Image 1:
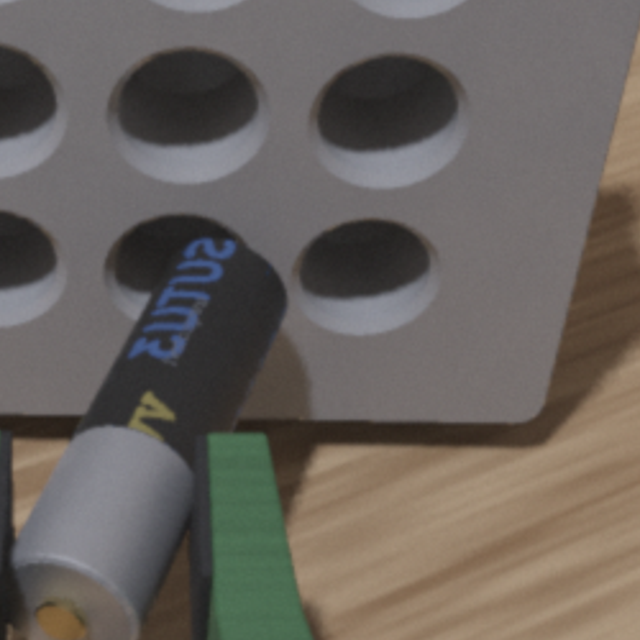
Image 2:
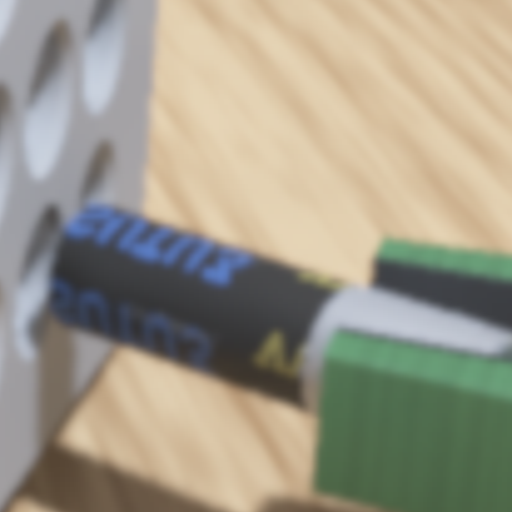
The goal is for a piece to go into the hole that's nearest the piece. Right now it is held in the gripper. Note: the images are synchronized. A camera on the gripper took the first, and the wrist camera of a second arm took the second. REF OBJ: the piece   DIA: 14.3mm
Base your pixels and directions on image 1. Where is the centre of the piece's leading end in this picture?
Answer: x=227, y=289
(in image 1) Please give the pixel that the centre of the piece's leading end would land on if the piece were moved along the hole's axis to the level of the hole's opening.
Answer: x=226, y=271
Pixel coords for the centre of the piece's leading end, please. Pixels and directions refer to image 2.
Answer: x=83, y=264
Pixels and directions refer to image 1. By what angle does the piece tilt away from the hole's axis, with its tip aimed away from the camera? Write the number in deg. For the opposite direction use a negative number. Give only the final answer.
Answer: 2
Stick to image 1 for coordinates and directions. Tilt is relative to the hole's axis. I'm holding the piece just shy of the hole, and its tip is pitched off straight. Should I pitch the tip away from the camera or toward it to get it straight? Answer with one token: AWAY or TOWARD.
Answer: TOWARD
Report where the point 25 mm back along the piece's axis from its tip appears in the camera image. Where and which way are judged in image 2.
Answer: x=279, y=331
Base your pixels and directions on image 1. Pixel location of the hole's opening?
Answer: x=179, y=273
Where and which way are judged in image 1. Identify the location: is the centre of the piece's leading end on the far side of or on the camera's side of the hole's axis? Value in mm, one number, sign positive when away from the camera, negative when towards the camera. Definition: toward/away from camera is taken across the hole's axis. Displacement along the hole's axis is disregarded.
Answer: -0.1
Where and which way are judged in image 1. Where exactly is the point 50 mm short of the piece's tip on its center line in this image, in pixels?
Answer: x=64, y=613
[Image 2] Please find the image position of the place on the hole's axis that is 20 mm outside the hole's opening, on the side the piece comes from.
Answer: x=221, y=314
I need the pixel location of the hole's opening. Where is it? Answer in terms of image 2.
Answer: x=40, y=281
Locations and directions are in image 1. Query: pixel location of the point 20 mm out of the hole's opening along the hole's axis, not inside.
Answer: x=182, y=394
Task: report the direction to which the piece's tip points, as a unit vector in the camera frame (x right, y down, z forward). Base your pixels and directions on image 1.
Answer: [0.31, -0.61, 0.73]
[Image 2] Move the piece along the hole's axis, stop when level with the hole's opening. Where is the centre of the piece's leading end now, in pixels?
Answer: x=54, y=259
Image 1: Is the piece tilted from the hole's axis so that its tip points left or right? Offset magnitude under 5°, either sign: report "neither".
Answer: Right
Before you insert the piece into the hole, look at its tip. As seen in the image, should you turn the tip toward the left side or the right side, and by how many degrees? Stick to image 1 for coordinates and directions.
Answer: The left side, 19 degrees
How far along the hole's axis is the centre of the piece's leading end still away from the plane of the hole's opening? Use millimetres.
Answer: 3.2 mm
